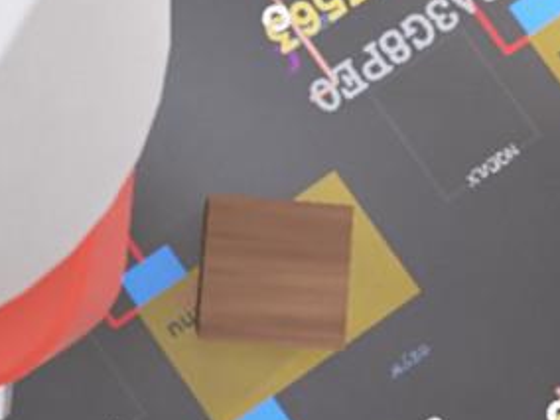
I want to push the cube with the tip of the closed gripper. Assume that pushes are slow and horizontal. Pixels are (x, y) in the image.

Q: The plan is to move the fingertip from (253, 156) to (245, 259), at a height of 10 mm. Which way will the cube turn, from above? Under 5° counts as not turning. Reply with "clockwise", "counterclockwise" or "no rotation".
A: counterclockwise
